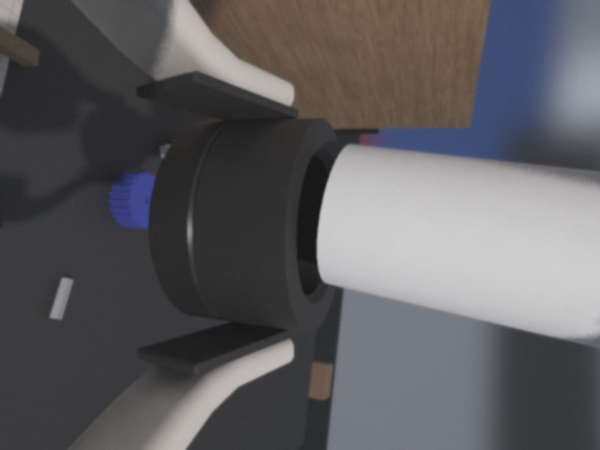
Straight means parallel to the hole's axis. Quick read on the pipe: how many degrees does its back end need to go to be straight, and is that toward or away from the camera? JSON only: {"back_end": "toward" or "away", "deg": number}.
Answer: {"back_end": "away", "deg": 2}
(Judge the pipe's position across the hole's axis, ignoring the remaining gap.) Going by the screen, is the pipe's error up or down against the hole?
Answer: The error is up on the screen.
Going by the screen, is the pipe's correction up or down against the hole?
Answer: The correction is down on the screen.
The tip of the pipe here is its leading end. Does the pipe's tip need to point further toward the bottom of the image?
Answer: Yes
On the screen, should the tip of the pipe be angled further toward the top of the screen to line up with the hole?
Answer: No
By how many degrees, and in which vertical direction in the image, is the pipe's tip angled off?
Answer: 7° up
